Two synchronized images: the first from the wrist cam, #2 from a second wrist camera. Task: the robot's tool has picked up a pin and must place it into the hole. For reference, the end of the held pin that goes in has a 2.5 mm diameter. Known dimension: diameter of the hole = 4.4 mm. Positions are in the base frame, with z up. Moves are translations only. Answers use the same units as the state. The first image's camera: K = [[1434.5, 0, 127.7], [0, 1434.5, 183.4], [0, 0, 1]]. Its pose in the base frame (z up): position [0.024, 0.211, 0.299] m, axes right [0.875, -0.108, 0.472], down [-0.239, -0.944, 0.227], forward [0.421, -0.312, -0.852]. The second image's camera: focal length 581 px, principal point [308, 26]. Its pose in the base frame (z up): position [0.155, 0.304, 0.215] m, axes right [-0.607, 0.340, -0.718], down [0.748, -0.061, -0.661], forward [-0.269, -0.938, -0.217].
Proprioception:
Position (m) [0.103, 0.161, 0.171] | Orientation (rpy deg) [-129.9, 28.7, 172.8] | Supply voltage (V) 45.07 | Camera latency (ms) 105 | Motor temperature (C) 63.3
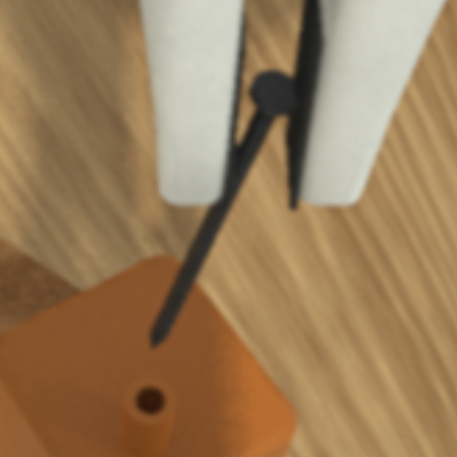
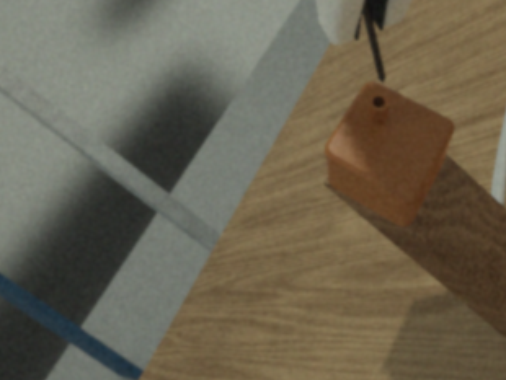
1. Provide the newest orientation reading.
[-129.9, 28.7, 172.8]
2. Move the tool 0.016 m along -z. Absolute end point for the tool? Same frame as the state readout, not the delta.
[0.103, 0.161, 0.155]
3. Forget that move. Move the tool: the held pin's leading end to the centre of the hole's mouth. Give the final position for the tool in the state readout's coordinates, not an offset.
[0.106, 0.149, 0.163]
